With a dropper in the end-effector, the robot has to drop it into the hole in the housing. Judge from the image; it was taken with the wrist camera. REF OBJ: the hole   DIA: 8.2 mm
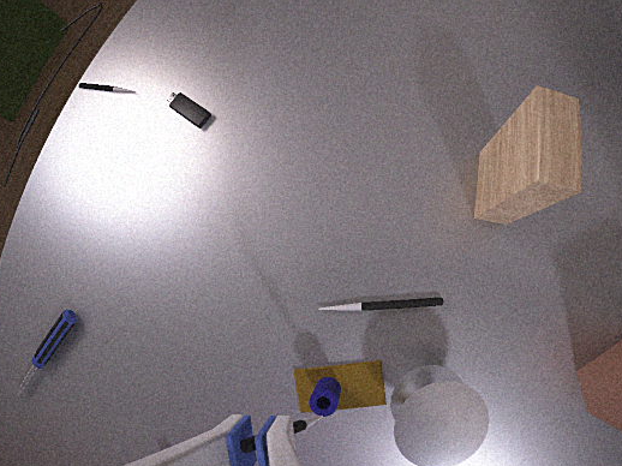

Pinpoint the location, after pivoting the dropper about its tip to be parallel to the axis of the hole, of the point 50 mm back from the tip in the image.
x=308, y=457
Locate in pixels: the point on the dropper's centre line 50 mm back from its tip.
x=280, y=433
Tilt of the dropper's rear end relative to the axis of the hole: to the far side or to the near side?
near side
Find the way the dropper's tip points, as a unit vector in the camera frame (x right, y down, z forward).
[0.29, 0.25, 0.93]
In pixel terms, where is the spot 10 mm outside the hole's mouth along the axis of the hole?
x=321, y=409
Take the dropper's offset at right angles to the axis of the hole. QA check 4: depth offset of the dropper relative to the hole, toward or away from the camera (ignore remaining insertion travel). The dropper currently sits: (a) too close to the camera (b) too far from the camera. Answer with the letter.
b
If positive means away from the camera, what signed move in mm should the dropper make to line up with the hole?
-3.7 mm
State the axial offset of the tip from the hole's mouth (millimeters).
10.9 mm
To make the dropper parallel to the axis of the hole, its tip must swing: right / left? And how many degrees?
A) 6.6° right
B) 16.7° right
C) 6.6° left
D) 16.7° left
D
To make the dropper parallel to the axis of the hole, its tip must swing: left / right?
left
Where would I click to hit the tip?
x=322, y=416
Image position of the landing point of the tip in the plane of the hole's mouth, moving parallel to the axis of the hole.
x=324, y=409
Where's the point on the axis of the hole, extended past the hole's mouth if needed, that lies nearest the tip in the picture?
x=321, y=409
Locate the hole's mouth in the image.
x=323, y=403
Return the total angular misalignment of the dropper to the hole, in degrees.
17.9°
